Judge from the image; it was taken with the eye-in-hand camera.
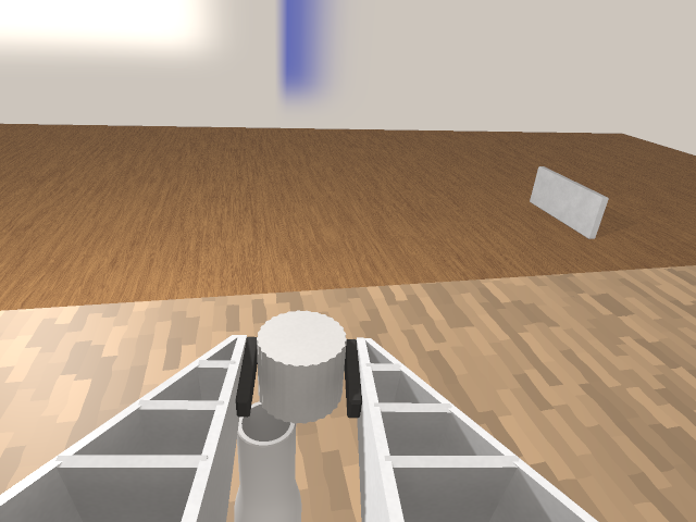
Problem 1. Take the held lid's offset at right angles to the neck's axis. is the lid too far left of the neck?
no
